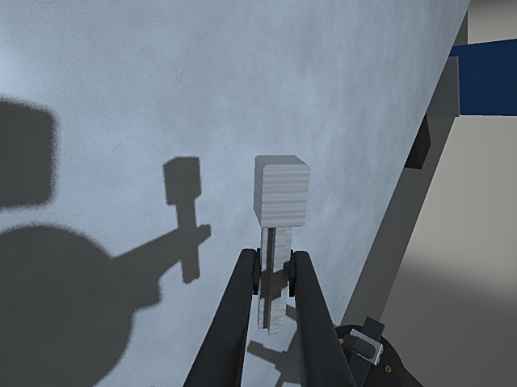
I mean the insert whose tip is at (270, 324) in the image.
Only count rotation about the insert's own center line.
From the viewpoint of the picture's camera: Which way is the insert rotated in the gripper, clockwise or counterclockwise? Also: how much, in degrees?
15° counterclockwise

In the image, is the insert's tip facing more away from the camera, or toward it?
Away

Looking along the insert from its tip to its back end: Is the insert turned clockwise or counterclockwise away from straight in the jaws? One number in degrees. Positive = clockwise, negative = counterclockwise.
15

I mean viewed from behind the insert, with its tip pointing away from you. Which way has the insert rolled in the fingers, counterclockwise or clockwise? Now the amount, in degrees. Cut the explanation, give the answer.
15° counterclockwise
